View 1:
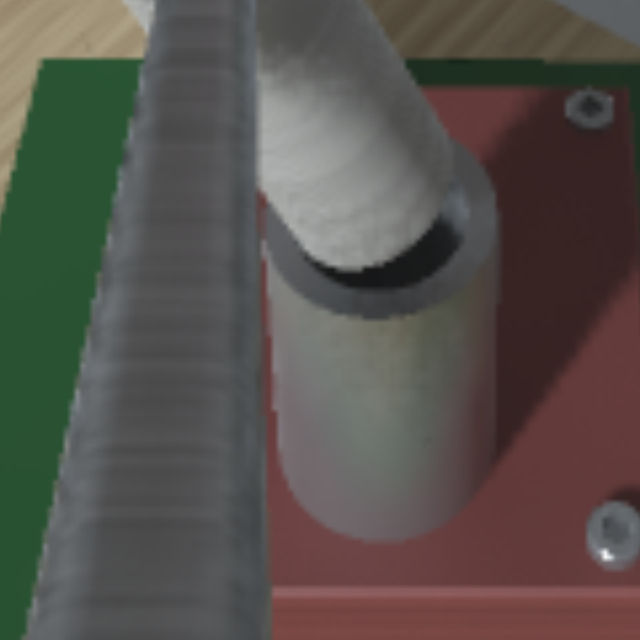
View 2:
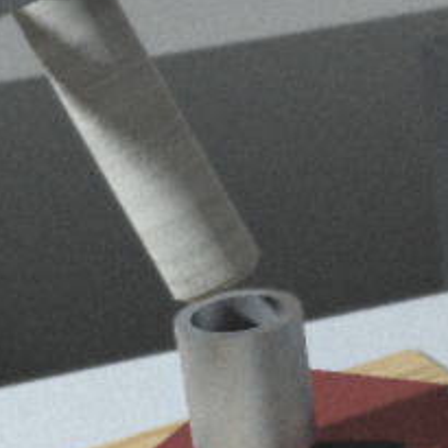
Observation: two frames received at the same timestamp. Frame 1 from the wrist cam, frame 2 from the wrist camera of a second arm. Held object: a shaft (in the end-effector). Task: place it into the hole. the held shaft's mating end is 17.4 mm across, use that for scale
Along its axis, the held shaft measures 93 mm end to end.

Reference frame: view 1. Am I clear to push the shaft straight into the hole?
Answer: Not yet. Swing the shaft's upper end 21° to the right and 5° away from the viewer, pivoting on its bottom. Shift the shaft 0.39 cm away from the viewer. Then push it straight in.
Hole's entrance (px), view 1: x=380, y=214
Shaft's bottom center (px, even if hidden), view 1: x=378, y=192
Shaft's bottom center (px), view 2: x=221, y=282
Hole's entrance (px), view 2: x=237, y=313
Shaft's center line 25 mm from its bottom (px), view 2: x=154, y=164
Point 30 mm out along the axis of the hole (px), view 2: x=215, y=160
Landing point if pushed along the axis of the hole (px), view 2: x=227, y=321
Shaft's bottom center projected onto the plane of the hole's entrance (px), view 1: x=380, y=247
